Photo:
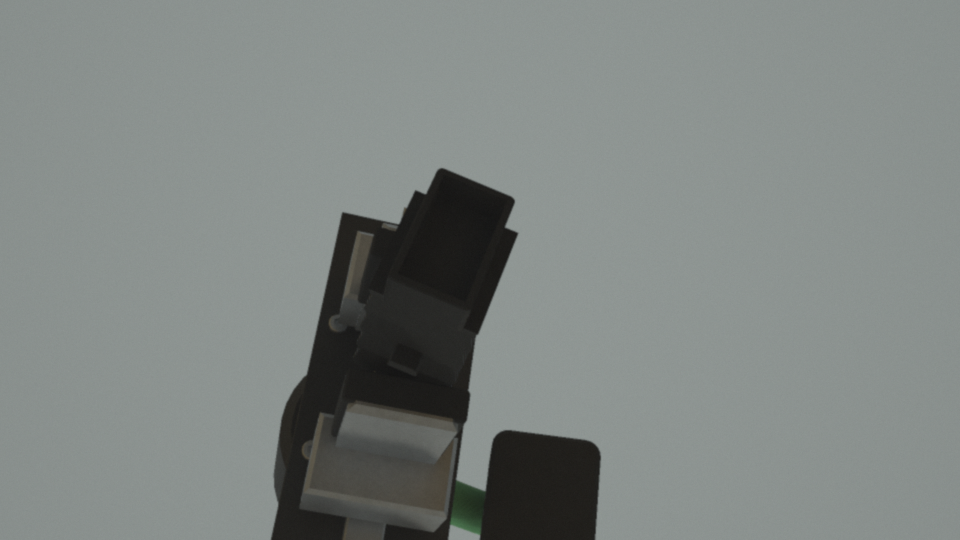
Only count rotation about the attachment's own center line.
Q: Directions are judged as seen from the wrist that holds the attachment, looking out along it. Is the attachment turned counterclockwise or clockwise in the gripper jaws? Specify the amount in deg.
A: Counterclockwise, 13°

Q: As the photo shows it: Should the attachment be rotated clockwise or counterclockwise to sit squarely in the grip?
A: Counterclockwise
